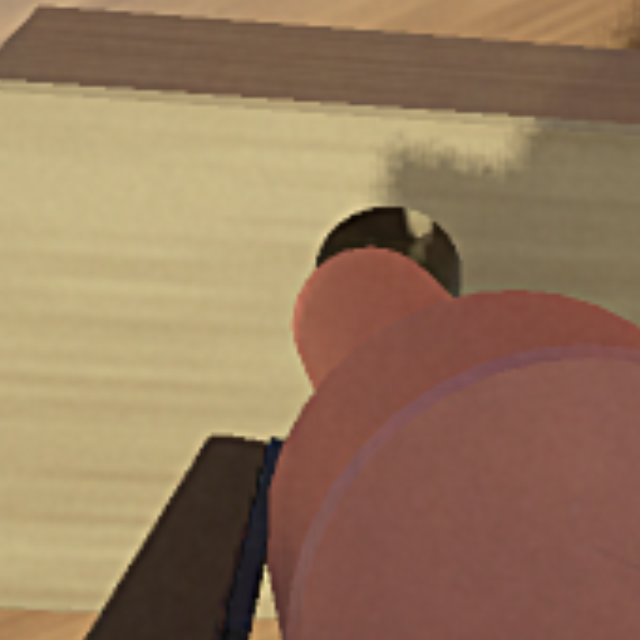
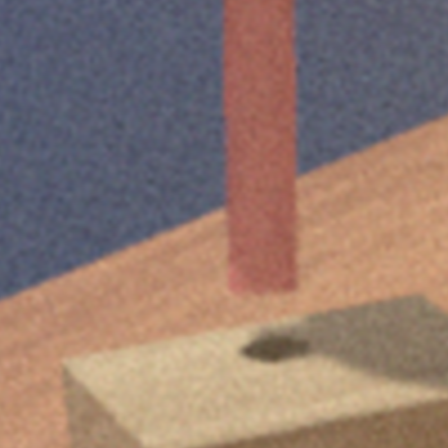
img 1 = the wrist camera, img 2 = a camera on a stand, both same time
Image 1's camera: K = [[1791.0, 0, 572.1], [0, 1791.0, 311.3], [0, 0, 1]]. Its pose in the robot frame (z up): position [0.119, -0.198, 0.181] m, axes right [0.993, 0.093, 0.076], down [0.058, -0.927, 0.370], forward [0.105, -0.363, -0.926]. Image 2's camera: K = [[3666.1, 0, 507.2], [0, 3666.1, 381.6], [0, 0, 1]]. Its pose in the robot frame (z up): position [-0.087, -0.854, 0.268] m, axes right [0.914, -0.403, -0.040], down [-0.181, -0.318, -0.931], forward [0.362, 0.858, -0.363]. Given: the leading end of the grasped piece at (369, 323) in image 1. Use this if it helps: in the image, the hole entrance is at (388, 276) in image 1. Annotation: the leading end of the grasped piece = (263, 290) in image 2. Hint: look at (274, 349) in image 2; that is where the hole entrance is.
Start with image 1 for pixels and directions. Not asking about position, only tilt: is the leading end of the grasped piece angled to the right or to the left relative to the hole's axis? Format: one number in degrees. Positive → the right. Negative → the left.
-7

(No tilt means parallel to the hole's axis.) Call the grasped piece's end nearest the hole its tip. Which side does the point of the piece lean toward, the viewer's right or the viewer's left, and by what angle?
The viewer's left, 7°

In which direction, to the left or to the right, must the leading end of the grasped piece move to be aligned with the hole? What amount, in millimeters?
Right, 1 mm

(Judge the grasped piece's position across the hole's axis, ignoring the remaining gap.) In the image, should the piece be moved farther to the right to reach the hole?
Yes

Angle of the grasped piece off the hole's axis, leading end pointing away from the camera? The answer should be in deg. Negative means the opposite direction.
13

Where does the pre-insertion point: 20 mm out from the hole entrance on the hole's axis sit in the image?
(383, 364)

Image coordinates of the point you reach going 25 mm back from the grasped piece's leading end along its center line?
(409, 382)

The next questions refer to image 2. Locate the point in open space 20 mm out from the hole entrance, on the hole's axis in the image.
(267, 246)

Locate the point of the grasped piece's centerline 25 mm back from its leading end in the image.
(261, 154)

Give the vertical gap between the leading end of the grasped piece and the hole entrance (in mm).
12 mm

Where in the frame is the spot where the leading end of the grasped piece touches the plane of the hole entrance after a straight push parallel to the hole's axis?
(267, 350)

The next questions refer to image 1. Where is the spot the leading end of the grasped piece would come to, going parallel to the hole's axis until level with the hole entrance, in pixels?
(373, 274)
